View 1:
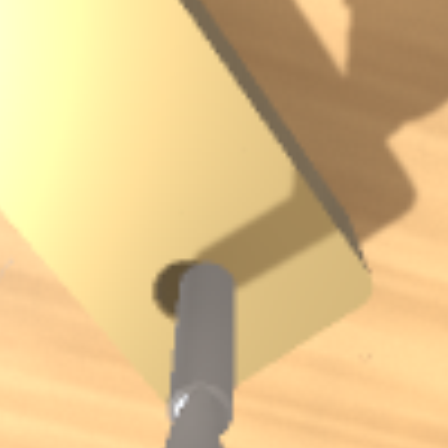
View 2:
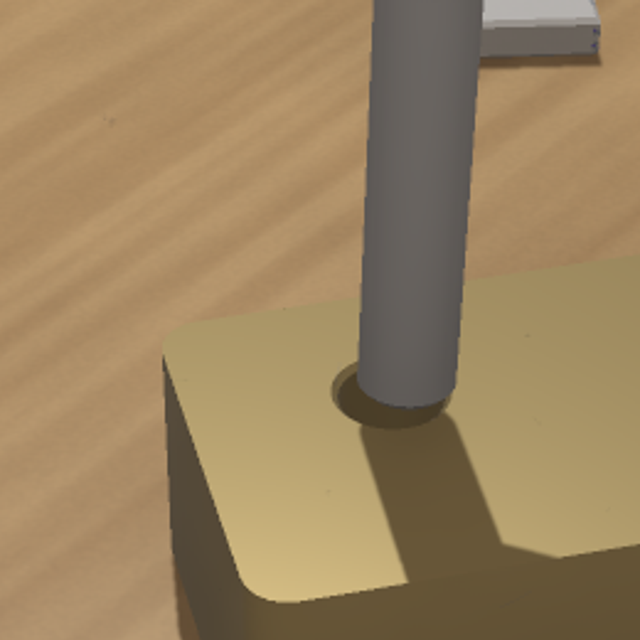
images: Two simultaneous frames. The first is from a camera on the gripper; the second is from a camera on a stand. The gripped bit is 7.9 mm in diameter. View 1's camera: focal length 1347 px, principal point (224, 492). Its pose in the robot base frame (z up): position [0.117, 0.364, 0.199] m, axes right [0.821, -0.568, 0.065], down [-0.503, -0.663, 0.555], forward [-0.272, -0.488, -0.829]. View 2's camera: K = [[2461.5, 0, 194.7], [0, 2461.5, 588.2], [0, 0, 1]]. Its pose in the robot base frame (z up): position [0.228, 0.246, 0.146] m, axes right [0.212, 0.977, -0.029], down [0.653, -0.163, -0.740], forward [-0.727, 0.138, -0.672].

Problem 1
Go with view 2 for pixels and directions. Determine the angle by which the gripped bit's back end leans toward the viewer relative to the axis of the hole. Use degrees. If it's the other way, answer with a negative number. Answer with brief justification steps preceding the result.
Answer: If it were straight, the gripped bit would be seen about 52° from end-on
It's seen about 57° from end-on
Its back end leans 57 - 52 = 5° away from the viewer, so its leading end points toward the viewer
Answer: -5
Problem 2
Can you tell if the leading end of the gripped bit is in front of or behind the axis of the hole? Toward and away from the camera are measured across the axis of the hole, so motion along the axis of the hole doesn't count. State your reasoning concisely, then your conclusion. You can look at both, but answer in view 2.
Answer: View 2: leading end at (406, 387), hole at (391, 391)
View 1: leading end at (207, 286), hole at (186, 291)
Let g be the gap along the axis, d the offset away from view 2's camera, and s the offset to the right in view 2
s ≈ 1.2 mm
In view 2 it looks 0.3 mm out along the axis: 0.79 g + 0.61 d = 0.3
In view 1 it looks 3.1 mm across the axis (right is positive): -0.97 d - 0.24 s = 3.1
Solving: g = 3.1 mm, d = -3.5 mm
Answer: In front
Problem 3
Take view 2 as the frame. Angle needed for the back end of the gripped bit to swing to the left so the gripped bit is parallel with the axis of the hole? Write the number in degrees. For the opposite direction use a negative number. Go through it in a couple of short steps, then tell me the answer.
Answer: Leading end at (406, 387)
30 mm back along its center line: (426, 39)
If it were straight, that would be at (418, 54)
The difference has a component of 7.4 px to the right
At about 13.96 px/mm, that's 7.4 / 13.96 = 0.5 mm
Its back end leans asin(0.5 / 30) = 1° that way, so its leading end points to the left
Answer: 1
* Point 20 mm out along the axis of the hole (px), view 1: (192, 357)
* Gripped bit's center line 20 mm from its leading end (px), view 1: (204, 353)
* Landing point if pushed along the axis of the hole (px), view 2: (405, 418)
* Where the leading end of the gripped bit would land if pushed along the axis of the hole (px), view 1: (206, 276)
